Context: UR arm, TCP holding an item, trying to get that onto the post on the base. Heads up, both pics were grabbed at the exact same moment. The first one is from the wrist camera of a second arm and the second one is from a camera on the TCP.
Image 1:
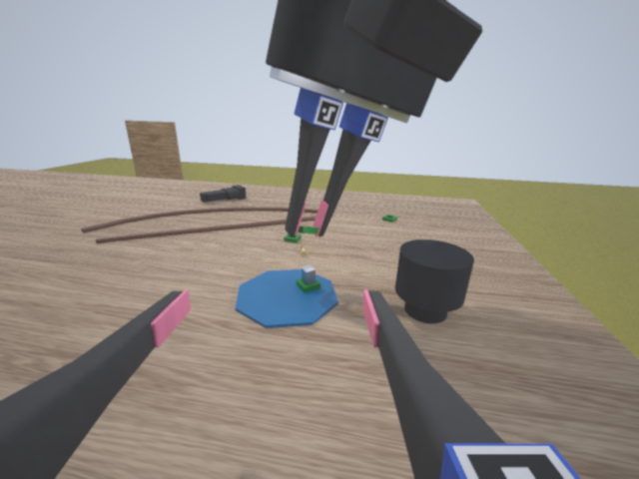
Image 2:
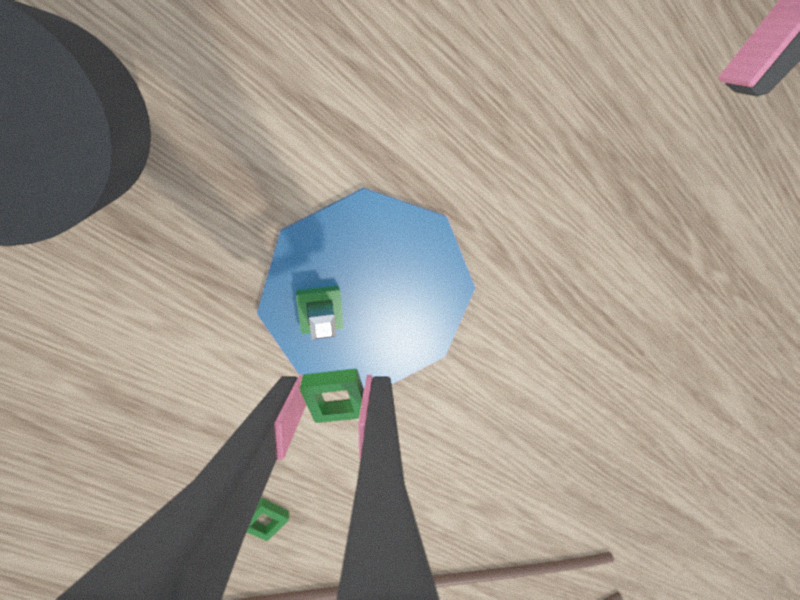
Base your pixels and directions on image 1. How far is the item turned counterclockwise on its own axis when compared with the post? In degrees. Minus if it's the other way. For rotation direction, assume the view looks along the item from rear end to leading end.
9
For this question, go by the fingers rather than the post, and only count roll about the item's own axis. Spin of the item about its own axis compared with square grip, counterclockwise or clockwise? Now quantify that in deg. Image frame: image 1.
counterclockwise, 9°
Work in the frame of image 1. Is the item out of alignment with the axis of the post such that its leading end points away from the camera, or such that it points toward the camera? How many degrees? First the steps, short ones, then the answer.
If it were straight, the item would be seen about 68° from end-on
It's seen about 87° from end-on
Its rear end leans 87 - 68 = 19° away from the camera, so its leading end points toward the camera
Final answer: toward, 19°
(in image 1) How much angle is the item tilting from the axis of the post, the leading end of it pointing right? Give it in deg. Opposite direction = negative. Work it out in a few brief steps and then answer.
Leading end at (304, 232)
10 mm back along its center line: (305, 220)
If it were straight, that would be at (304, 220)
The difference has a component of 1.1 px right
At about 1.29 px/mm, that's 1.1 / 1.29 = 0.9 mm
Its rear end leans asin(0.9 / 10) = 5° that way, so its leading end points left
Final answer: -5
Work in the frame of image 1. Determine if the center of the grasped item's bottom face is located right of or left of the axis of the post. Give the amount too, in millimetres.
left, 3.2 mm
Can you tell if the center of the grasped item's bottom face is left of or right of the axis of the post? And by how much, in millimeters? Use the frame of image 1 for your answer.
left, 3.2 mm
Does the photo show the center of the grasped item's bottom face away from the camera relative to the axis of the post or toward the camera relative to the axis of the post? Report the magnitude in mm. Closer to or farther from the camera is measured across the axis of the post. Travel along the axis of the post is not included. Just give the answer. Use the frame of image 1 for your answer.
away, 3.6 mm
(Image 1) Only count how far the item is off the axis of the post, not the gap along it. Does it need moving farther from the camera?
No.
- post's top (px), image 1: (308, 266)
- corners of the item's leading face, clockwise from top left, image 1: (290, 231), (306, 232), (318, 234), (302, 233)
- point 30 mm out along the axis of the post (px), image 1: (308, 232)
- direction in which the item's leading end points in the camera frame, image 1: [-0.09, 0.99, 0.07]
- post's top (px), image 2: (323, 330)
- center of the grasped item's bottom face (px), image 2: (336, 389)
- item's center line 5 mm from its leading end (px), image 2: (334, 403)
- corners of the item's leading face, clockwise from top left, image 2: (301, 373), (357, 367), (369, 403), (317, 409)
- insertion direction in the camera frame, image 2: [-0.22, -0.40, 0.89]
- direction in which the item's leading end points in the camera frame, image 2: [0.00, -0.62, 0.78]
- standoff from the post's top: 28.1 mm
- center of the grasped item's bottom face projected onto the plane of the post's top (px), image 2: (328, 341)
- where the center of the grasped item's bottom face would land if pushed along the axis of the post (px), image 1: (304, 264)
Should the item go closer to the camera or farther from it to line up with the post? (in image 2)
Closer
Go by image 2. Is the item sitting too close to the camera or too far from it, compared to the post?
Too far
